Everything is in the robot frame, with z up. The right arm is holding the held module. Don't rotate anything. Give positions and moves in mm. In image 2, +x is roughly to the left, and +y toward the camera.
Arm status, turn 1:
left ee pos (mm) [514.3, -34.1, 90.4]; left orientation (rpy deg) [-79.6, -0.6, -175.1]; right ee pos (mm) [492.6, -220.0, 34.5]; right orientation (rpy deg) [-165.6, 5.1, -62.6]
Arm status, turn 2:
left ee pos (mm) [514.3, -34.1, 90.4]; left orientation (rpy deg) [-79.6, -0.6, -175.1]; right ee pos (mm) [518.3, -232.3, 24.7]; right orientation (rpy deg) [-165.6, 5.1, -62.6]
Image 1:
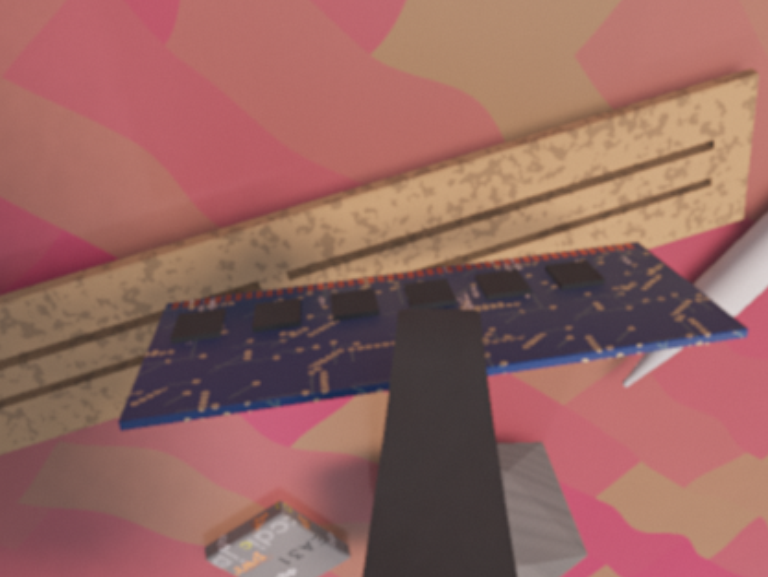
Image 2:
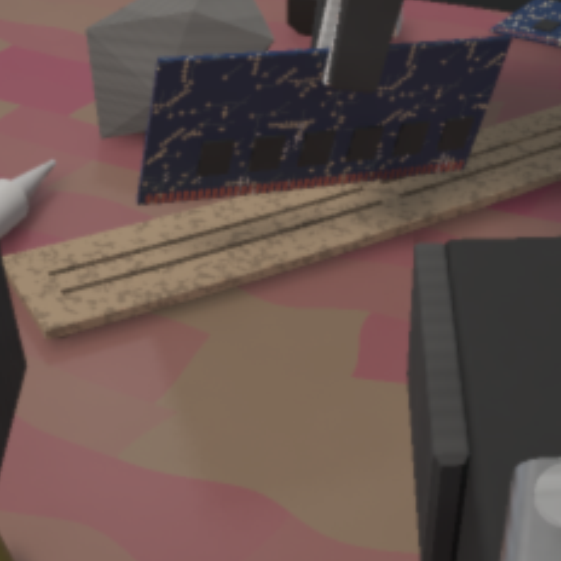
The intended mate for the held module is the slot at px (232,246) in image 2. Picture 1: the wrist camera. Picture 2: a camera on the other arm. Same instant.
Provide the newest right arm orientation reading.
[-165.6, 5.1, -62.6]
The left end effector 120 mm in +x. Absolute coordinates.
[634.3, -34.1, 90.4]
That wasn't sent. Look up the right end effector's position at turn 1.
[492.6, -220.0, 34.5]
